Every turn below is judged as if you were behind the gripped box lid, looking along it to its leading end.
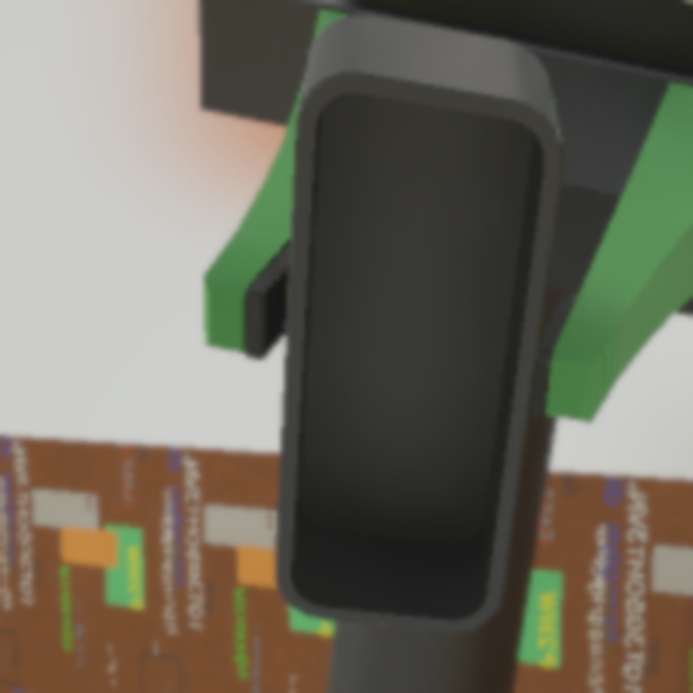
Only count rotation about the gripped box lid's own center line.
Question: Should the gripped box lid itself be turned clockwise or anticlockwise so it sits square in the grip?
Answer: Clockwise
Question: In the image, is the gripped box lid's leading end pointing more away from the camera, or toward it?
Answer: Toward
